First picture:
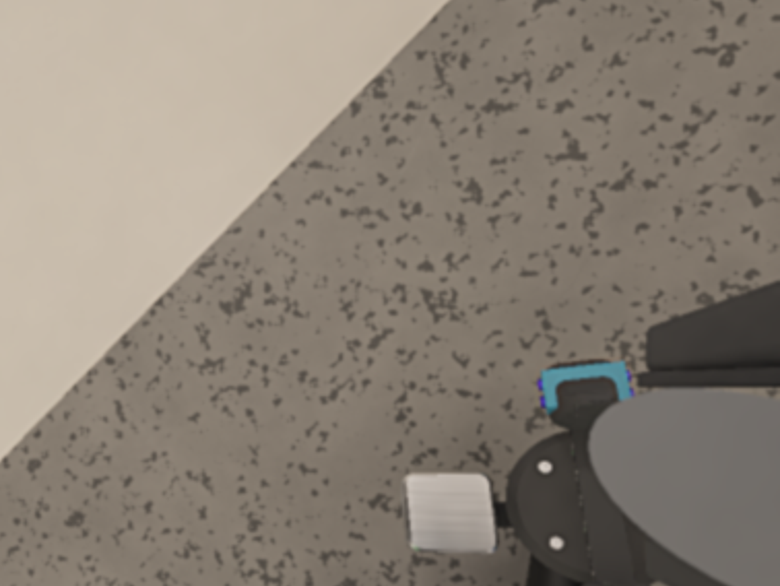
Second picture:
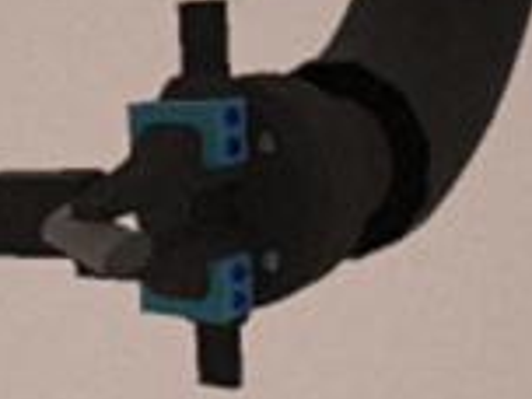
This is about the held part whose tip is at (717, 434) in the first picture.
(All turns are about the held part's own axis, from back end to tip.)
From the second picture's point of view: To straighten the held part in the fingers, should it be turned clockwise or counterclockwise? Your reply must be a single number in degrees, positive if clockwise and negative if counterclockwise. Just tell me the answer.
+29.8
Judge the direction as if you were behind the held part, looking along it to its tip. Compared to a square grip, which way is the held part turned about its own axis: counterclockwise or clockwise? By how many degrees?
clockwise, 29.8°
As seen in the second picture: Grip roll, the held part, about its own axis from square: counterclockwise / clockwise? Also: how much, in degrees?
counterclockwise, 29.8°
